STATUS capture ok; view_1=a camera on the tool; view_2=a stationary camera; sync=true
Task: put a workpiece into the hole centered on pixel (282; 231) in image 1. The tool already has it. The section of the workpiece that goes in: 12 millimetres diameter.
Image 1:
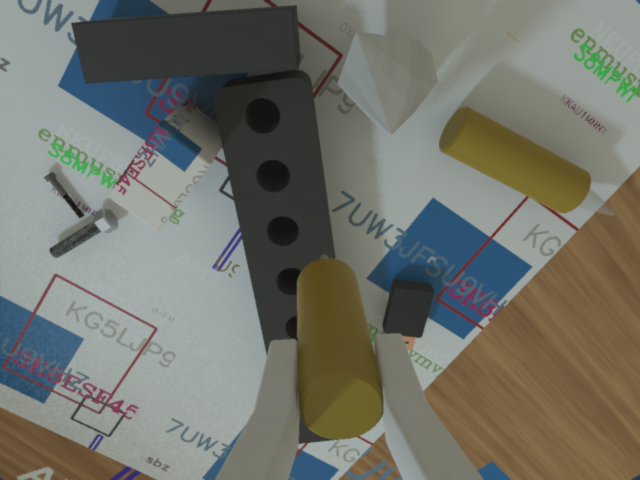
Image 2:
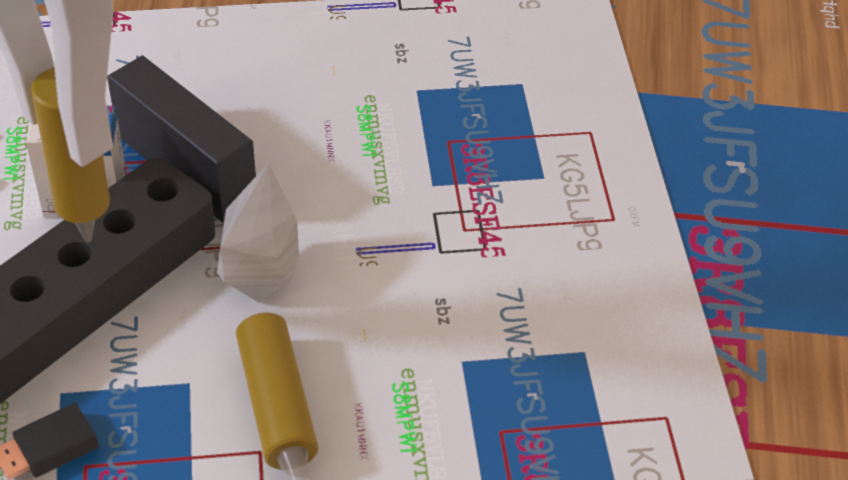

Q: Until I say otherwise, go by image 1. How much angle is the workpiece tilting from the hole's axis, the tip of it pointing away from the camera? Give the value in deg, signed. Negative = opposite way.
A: 0
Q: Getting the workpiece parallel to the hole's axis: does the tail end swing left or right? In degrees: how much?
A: left, 2°
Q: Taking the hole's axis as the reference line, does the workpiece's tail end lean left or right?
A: right
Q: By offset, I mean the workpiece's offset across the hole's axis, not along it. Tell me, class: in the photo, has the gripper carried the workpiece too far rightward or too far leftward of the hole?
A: It has carried it too far rightward.
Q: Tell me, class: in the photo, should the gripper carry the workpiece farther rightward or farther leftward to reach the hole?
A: It should carry it farther leftward.
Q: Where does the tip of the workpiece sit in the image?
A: [323, 257]
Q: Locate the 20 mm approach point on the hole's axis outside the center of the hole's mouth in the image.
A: [280, 251]
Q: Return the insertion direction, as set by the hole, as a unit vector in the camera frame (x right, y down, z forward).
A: [-0.01, -0.41, 0.91]
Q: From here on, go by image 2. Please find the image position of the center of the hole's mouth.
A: [74, 254]
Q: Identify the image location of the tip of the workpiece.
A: [88, 240]
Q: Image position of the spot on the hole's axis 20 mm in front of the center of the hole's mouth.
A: [67, 221]
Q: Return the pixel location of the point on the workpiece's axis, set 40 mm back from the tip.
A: [76, 170]
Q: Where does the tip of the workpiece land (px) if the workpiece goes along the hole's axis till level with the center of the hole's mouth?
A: [96, 279]
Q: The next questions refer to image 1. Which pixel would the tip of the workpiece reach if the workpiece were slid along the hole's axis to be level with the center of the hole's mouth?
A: [322, 232]
